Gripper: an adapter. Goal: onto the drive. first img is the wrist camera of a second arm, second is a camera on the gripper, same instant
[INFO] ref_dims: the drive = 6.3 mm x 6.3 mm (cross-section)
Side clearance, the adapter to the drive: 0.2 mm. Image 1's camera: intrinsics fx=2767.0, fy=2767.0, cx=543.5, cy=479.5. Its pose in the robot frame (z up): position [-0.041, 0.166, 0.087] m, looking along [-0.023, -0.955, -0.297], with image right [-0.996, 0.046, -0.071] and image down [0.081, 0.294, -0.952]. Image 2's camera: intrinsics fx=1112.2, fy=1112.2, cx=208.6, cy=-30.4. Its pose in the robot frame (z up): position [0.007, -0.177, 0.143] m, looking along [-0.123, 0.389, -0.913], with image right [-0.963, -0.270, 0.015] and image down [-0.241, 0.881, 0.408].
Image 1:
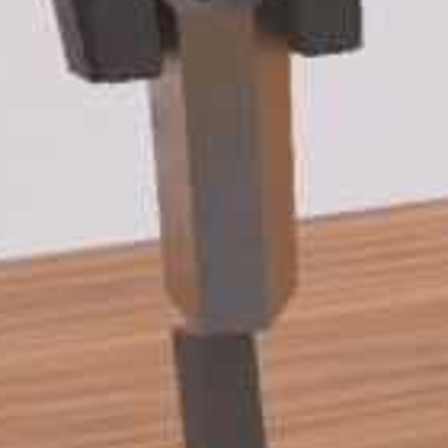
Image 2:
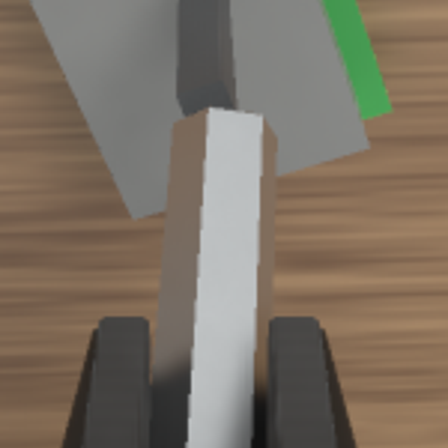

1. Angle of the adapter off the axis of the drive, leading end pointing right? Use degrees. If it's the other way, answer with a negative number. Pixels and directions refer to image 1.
-2
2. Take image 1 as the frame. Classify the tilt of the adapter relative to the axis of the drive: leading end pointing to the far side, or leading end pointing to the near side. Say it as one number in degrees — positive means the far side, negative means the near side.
33
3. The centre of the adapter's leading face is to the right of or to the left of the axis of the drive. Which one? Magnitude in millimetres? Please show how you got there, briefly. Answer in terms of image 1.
Leading end at [232, 293], drive at [211, 326]
Gap along the axis ≈ 3.3 mm
Pushed straight on, it lands at [235, 325]
Its miss has a component of 23.6 px right
Scale that way ≈ 9.95 px/mm
Offset = 23.6 / 9.95 = 2.4 mm
Answer: right, 2.4 mm
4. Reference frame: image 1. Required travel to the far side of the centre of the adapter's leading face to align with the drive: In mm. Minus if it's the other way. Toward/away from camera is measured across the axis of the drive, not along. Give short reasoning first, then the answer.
Image 1: leading end at [232, 293], drive at [211, 326]
Image 2: leading end at [225, 128], drive at [207, 107]
Let g be the gap along the axis, d the offset away from image 1's camera, and s the offset to the right in image 1
s ≈ 2.4 mm
In image 1 it looks 3.1 mm out along the axis: 0.97 g + 0.23 d = 3.1
In image 2 it looks 2.6 mm out along the axis: 0.52 g - 0.84 d + 0.17 s = 2.6
Solving: g = 3.3 mm, d = -0.6 mm
Answer: 0.6
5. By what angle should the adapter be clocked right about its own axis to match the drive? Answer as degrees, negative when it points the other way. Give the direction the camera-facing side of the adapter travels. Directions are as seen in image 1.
2
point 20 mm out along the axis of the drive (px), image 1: [190, 130]
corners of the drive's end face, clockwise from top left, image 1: [168, 327], [222, 315], [255, 324], [201, 337]
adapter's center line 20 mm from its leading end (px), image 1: [223, 147]
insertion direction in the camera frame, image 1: [0.07, 0.95, 0.30]
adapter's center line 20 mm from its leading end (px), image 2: [217, 288]
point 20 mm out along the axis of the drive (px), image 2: [209, 202]
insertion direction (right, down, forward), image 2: [-0.02, -0.41, 0.91]
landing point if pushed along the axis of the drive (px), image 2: [224, 114]
